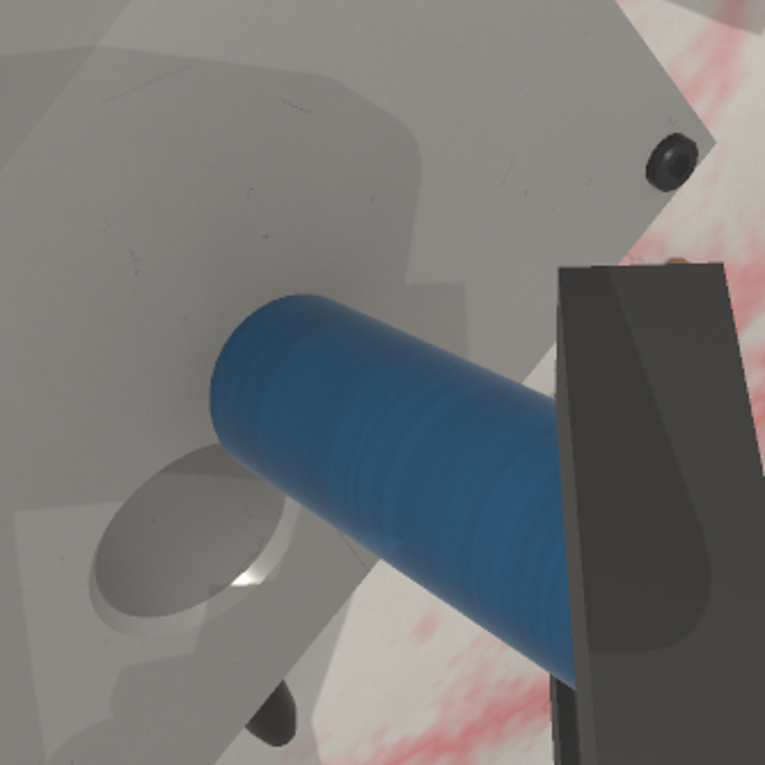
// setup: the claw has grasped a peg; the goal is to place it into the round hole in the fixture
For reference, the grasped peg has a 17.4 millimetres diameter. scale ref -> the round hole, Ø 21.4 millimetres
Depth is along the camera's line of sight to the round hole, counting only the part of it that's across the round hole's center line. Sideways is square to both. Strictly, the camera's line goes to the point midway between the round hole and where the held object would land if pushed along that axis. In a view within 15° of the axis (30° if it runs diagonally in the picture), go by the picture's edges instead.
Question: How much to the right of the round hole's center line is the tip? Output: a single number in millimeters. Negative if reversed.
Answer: 16.3
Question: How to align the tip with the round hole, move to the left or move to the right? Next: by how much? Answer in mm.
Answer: 16.3 mm left
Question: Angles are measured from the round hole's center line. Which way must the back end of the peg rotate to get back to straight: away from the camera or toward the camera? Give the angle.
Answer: Away from the camera, 18°
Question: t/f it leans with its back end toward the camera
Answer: true
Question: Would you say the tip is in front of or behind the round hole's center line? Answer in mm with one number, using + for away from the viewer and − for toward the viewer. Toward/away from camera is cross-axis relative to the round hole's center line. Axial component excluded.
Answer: -11.3
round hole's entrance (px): x=201, y=540
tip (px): x=295, y=386
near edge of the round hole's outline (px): x=148, y=492
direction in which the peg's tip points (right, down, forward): [-0.59, -0.30, 0.75]
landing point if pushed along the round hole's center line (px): x=277, y=368
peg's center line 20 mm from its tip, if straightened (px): x=427, y=514
